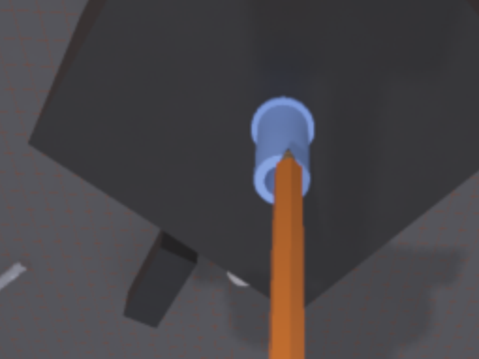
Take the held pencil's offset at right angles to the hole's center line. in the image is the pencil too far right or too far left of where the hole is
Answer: too far right
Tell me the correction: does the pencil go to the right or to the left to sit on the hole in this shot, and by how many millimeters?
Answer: To the left, 1.9 millimeters
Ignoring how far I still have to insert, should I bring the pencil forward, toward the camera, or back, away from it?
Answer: I should bring it back.
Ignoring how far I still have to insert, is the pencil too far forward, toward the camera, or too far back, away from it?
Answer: It's too far forward.
